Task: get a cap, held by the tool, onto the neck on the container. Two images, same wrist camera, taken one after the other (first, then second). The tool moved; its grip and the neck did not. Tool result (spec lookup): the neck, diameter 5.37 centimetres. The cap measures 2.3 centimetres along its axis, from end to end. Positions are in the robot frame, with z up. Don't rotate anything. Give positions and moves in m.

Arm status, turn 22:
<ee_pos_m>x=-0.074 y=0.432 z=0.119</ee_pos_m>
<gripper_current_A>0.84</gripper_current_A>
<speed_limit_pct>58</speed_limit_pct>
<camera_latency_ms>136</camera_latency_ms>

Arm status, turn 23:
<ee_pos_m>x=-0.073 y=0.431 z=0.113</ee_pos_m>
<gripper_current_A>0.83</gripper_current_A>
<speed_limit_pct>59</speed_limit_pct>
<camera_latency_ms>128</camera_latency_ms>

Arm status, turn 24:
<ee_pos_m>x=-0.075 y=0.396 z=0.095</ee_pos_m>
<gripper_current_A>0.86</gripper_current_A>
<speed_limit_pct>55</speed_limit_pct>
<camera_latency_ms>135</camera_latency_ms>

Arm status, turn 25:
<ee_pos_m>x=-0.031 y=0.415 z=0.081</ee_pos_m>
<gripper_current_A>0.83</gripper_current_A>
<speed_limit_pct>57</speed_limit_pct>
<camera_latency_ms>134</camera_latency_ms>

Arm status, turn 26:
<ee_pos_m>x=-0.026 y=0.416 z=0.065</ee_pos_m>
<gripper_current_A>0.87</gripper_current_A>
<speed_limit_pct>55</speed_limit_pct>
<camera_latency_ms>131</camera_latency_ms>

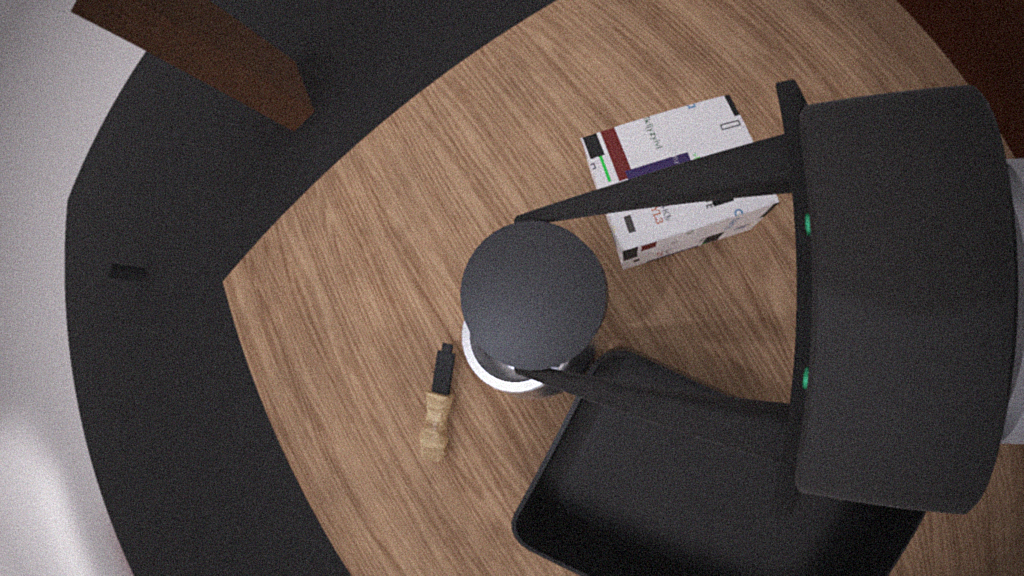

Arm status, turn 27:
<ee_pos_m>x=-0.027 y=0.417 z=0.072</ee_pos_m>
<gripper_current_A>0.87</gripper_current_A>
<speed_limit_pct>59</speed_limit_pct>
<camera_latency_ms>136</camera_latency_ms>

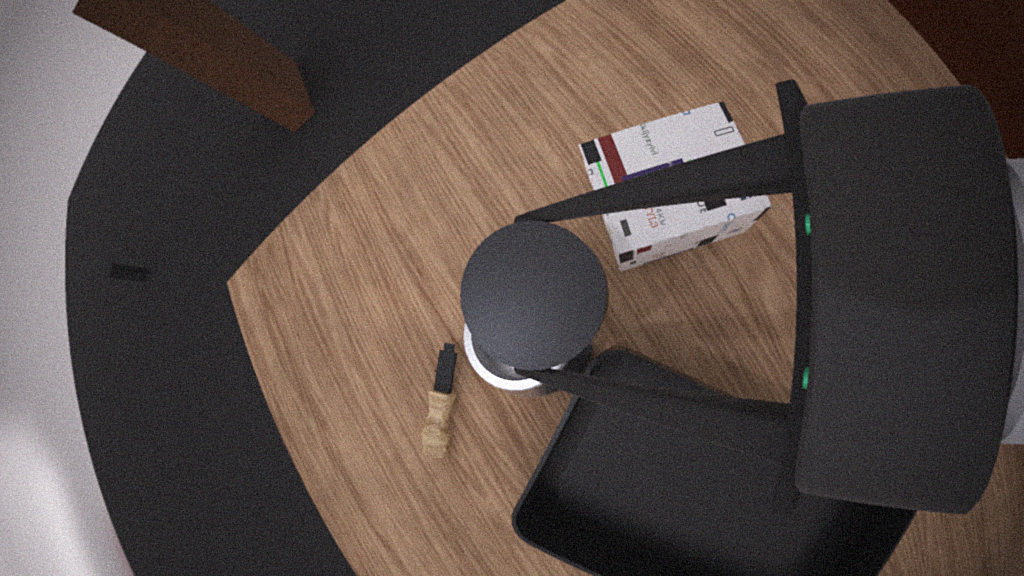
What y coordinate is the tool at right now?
0.417
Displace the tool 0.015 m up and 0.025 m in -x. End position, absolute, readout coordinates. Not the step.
x=-0.052 y=0.417 z=0.087
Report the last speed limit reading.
59%
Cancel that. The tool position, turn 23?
x=-0.073 y=0.431 z=0.113
